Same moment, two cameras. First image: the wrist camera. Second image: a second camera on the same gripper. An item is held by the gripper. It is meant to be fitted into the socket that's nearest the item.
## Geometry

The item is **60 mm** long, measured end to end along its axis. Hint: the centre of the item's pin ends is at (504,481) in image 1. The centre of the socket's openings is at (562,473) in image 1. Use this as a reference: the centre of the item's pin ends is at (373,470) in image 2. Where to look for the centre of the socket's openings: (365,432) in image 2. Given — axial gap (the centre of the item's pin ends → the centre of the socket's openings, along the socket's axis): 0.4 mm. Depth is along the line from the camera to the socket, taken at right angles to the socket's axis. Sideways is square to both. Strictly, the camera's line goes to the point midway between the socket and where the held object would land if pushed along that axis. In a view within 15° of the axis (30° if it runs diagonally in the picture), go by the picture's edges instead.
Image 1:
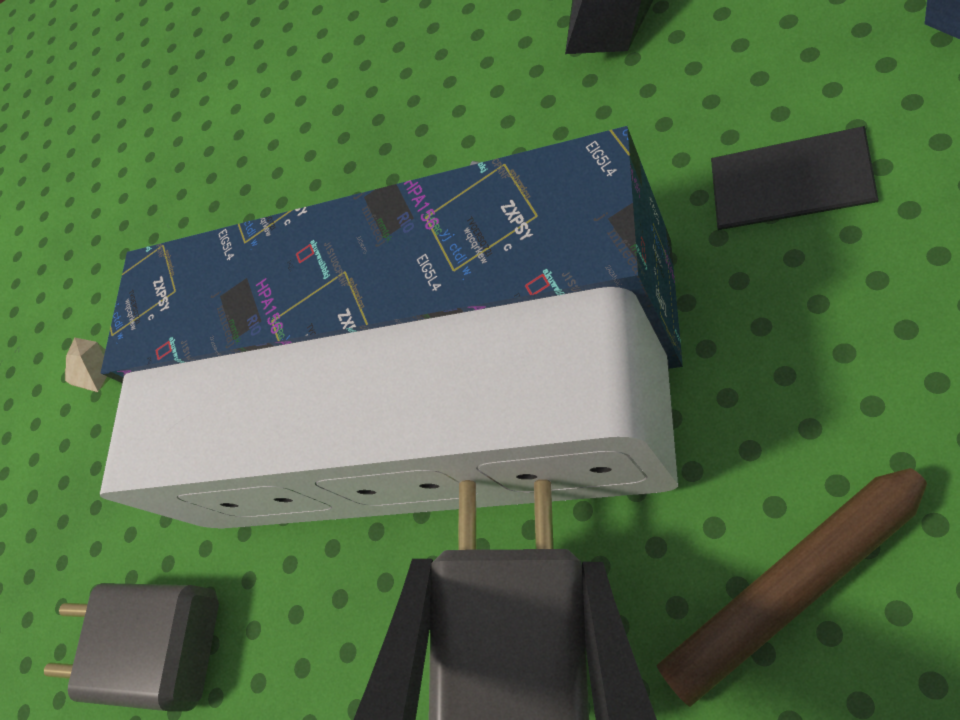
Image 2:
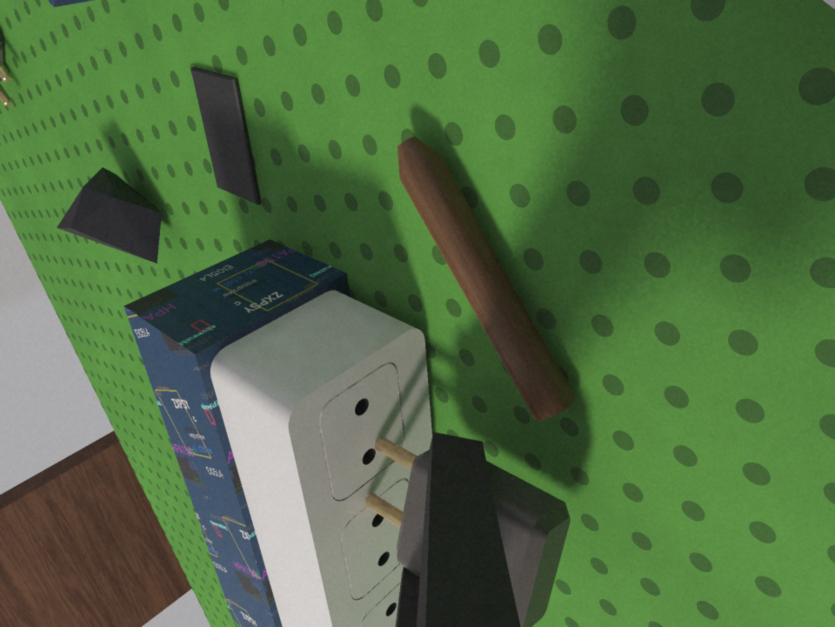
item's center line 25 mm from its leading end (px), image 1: (506,582)

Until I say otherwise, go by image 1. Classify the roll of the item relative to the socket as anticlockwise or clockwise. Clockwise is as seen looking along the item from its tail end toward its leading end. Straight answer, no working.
clockwise

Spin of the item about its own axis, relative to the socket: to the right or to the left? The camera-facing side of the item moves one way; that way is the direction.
right
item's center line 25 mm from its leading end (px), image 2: (437,510)
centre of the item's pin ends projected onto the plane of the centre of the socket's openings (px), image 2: (372,470)
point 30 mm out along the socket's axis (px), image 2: (443,481)
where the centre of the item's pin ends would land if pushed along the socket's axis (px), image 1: (504,479)
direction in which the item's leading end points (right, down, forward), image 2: [-0.75, -0.31, 0.58]
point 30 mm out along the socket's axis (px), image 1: (566,599)
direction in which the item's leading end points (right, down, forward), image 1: [0.00, -0.93, 0.36]

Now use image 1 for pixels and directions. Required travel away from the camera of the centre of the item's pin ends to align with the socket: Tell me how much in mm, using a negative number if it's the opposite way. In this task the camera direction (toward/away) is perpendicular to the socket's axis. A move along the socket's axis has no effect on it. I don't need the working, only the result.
-5.8

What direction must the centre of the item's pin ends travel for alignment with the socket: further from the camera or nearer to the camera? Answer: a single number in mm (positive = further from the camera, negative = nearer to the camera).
-5.8
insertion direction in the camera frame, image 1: [0.01, -0.92, 0.40]

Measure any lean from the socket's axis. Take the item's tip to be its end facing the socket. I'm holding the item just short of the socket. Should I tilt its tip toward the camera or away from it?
Away from the camera.

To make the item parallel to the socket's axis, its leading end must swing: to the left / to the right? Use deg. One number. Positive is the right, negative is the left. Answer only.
1

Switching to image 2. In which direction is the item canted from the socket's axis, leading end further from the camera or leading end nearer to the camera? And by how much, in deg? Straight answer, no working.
1° nearer
